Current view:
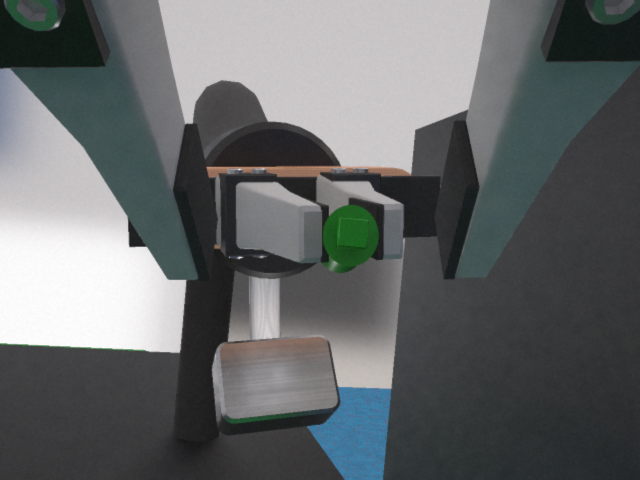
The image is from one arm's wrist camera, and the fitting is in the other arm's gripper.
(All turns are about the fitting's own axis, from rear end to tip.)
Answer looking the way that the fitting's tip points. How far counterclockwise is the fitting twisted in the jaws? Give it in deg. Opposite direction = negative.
9

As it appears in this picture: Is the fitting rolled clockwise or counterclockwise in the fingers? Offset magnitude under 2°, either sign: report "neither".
Clockwise
